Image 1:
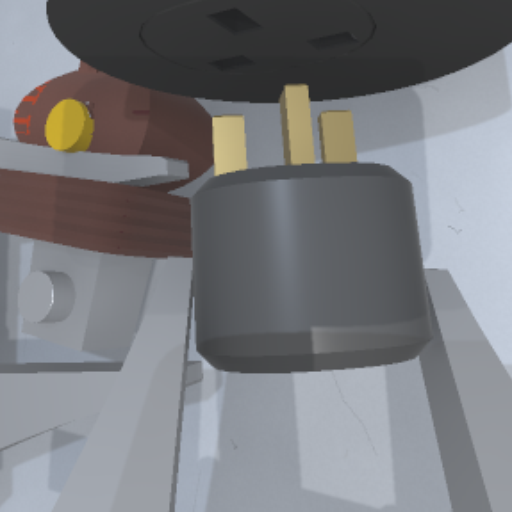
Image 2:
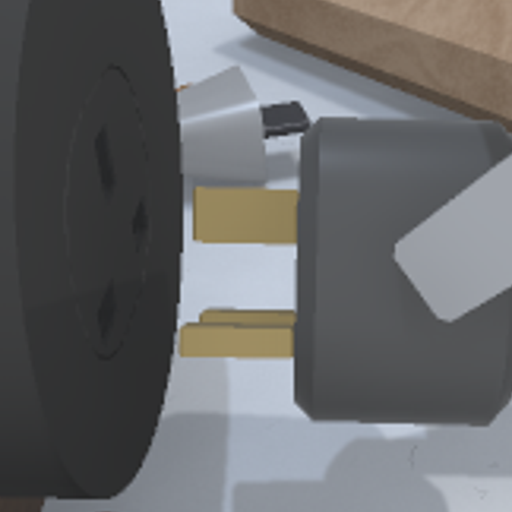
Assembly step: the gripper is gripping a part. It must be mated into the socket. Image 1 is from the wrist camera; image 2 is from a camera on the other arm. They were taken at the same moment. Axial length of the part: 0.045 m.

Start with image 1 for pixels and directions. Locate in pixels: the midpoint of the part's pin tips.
(287,101)

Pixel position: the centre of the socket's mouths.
(256,36)

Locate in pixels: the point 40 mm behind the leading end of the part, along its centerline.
(306,323)

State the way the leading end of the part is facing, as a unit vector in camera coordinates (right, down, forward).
[-0.06, -0.96, 0.28]

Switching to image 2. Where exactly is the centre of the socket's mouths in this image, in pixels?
(114,211)

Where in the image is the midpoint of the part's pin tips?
(193,265)

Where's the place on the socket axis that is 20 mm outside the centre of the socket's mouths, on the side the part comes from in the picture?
(255,212)

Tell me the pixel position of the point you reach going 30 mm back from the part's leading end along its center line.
(396,271)

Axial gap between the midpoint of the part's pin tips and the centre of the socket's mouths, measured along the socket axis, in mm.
10.0 mm

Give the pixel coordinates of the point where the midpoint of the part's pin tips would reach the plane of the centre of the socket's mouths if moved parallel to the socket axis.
(126,265)

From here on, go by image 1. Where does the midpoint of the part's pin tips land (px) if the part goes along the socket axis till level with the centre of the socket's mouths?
(285,52)

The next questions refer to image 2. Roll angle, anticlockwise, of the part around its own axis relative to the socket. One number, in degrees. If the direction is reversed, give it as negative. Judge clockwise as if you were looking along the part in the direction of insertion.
-34.0

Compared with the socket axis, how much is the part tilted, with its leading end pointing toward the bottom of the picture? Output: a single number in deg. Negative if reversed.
-1.1

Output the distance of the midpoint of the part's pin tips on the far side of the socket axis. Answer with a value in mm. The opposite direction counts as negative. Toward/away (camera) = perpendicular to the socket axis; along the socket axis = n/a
6.4

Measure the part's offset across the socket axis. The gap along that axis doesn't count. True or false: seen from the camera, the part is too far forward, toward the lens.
False

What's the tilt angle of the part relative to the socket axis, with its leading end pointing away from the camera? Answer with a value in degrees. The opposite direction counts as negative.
-3.0
